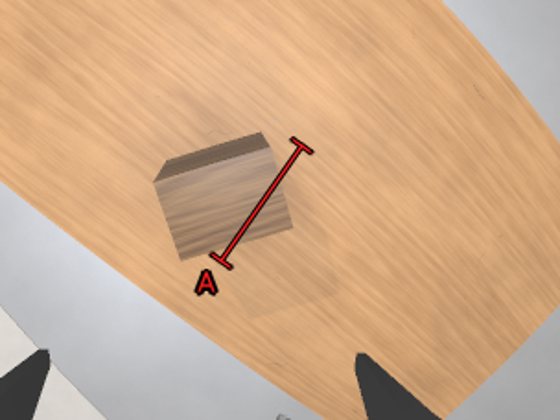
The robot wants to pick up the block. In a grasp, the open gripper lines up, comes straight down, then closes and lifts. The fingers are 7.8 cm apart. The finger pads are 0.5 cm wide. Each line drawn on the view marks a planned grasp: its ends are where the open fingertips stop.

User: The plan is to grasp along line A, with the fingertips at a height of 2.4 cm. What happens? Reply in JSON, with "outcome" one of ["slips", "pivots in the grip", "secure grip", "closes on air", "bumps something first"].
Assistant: {"outcome": "slips"}
